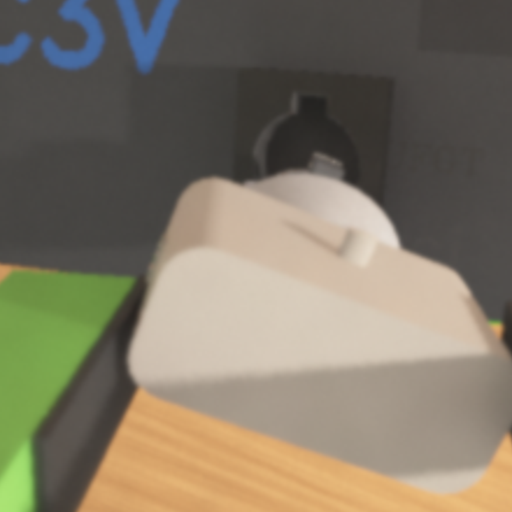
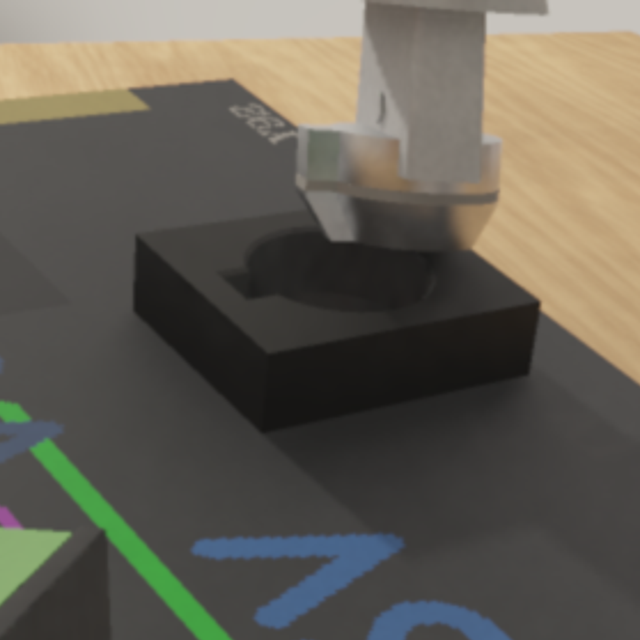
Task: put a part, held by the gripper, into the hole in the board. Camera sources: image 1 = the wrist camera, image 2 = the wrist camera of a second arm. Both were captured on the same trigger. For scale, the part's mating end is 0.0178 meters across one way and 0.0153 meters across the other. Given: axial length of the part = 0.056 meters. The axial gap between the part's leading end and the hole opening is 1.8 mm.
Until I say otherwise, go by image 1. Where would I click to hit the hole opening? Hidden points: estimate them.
x=306, y=166
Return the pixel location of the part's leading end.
x=298, y=212
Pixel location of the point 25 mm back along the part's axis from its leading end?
x=309, y=267
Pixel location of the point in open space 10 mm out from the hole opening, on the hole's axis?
x=292, y=172
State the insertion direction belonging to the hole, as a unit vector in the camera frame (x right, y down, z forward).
[0.20, -0.22, 0.95]
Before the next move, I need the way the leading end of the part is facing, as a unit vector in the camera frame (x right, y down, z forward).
[-0.06, -0.35, 0.94]
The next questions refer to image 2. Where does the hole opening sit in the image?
x=340, y=267
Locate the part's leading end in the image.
x=410, y=240
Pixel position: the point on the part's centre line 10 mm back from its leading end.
x=416, y=128
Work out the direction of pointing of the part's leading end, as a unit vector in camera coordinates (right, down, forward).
[-0.09, 0.95, 0.29]
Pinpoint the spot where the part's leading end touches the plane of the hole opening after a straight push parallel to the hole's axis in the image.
x=408, y=258
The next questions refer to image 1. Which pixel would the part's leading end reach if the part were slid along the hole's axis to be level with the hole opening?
x=301, y=210
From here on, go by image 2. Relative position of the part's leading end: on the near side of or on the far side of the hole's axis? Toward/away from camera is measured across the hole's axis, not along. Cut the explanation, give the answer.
Far side
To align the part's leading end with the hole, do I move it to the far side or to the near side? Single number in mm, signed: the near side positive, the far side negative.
4
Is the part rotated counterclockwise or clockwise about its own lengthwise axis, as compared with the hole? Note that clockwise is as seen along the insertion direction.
Clockwise
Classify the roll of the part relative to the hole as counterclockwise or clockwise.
Clockwise
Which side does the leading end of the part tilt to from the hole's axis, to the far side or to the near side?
Near side
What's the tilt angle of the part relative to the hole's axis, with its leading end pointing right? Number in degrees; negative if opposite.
4
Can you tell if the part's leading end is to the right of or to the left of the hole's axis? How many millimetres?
6 mm right
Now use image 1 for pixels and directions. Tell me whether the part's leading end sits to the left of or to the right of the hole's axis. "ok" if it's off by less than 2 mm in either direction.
ok
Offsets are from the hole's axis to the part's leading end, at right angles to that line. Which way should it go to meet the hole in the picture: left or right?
Right
